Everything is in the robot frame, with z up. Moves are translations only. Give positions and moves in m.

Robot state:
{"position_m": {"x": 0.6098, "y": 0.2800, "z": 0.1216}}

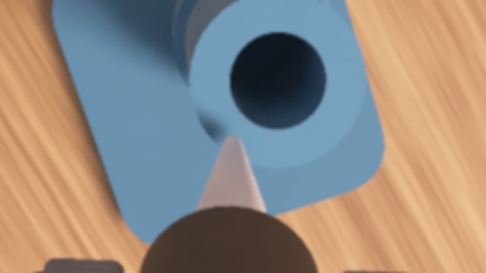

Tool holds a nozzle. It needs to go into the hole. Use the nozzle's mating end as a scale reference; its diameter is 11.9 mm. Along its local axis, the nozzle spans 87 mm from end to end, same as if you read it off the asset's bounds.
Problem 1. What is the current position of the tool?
{"x": 0.6098, "y": 0.2800, "z": 0.1216}
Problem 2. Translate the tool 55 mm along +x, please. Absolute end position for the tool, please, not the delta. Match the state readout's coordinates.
{"x": 0.6648, "y": 0.2800, "z": 0.1216}
